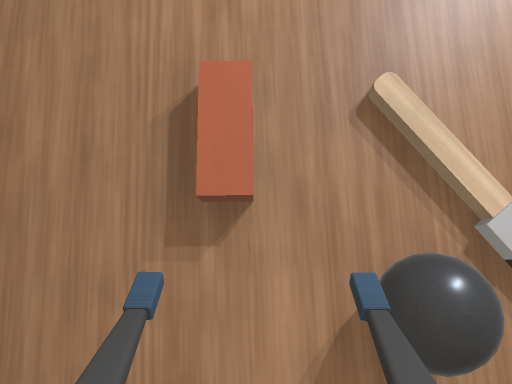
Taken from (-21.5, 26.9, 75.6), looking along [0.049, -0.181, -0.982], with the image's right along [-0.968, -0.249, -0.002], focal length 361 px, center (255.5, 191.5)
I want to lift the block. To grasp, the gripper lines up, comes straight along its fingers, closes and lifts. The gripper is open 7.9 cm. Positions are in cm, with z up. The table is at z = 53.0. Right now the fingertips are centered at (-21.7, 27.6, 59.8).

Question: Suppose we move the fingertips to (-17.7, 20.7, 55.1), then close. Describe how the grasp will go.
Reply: It's held firmly, and lifts cleanly.
